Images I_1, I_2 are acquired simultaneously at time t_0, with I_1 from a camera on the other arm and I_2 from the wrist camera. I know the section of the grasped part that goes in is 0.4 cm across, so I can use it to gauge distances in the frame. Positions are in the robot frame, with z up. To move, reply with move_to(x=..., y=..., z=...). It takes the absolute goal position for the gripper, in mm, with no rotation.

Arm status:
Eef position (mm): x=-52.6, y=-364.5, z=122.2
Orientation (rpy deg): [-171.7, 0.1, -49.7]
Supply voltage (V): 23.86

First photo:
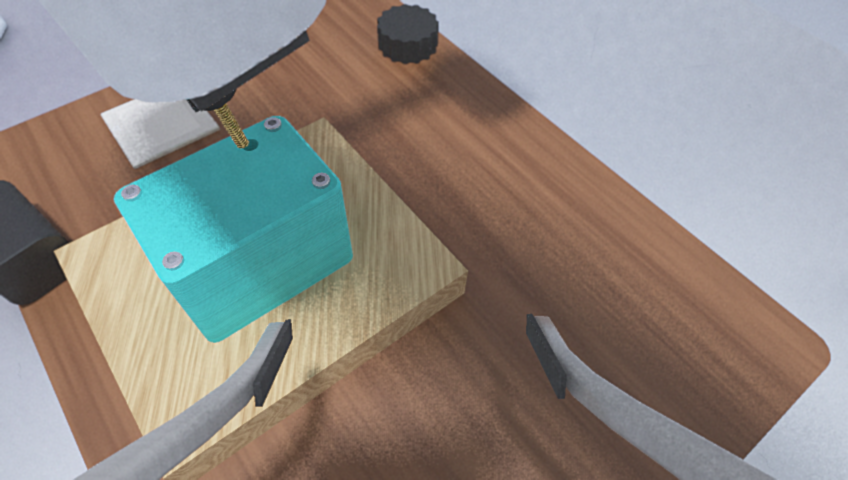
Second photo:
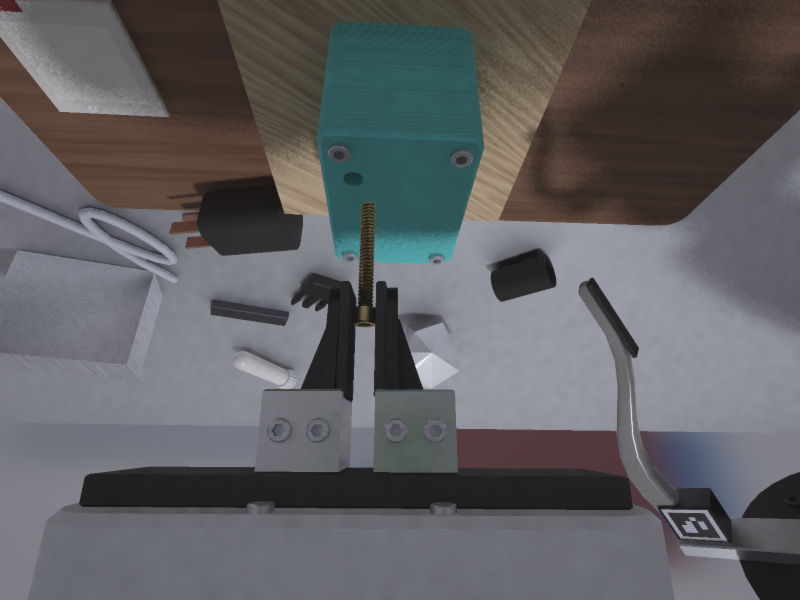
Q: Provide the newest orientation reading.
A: [-171.7, 0.1, -49.7]
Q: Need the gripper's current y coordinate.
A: -364.5
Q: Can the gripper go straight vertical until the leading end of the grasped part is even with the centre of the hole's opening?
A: move_to(x=-52.6, y=-364.5, z=116.3)
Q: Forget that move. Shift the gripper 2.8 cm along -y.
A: move_to(x=-52.6, y=-392.5, z=122.2)
